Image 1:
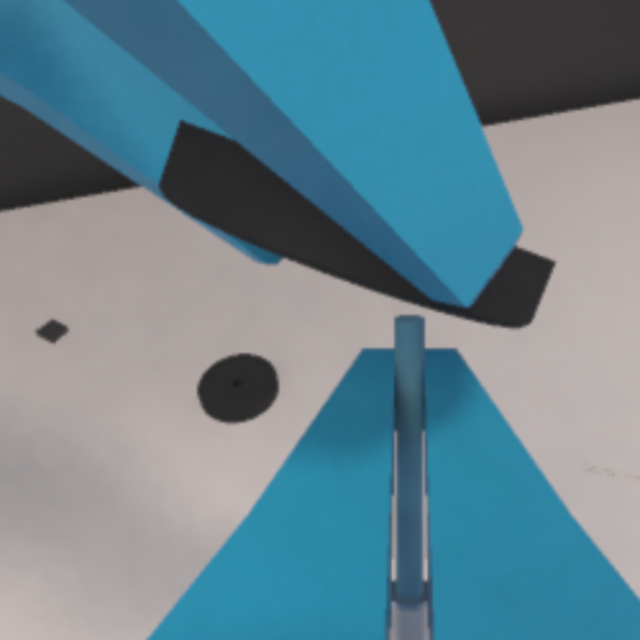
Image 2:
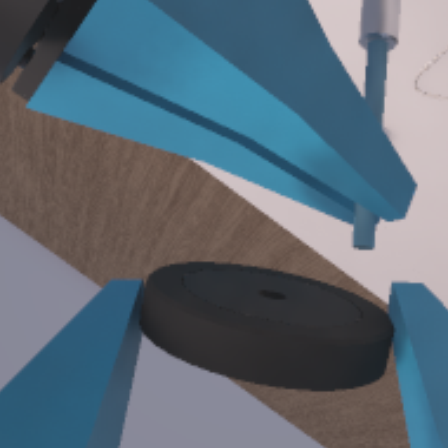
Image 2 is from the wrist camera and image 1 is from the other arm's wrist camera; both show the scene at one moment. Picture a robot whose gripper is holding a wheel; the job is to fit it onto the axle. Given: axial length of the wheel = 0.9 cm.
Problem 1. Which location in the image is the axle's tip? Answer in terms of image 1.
[409, 318]
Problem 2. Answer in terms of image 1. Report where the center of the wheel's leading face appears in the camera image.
[349, 257]
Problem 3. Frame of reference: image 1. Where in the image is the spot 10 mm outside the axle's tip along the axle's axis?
[409, 262]
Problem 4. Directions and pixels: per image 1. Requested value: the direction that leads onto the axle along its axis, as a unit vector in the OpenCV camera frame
[0.00, 0.98, 0.21]
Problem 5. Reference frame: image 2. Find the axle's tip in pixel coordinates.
[363, 247]
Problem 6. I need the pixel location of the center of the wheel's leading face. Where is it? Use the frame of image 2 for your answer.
[272, 294]
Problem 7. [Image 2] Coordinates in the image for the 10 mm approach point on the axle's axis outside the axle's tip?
[359, 289]
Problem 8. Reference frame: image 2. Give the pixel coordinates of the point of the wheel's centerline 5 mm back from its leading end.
[267, 318]
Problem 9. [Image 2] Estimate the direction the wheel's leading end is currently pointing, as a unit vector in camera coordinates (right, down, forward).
[0.19, -0.97, -0.12]
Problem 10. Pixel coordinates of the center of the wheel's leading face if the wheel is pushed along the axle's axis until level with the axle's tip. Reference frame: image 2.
[280, 218]
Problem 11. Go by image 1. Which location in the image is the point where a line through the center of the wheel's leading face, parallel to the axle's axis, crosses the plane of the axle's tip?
[351, 371]
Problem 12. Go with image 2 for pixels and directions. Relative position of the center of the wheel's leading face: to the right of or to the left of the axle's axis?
Left
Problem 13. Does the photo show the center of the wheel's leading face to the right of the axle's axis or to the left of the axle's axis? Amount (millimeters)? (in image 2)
Left, 18.9 mm
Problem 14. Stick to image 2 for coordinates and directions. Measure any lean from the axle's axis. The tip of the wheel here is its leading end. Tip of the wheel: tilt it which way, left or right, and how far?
7° to the left
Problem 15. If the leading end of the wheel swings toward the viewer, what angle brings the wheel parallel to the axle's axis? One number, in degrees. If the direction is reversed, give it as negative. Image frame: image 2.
-20
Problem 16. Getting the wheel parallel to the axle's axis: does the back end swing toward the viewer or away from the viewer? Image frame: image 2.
Toward
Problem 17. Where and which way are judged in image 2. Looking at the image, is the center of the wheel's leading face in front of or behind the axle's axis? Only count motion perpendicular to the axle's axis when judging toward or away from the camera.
In front
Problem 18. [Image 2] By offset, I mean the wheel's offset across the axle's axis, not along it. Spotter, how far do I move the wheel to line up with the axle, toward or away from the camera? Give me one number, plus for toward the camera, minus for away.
-22.3 mm
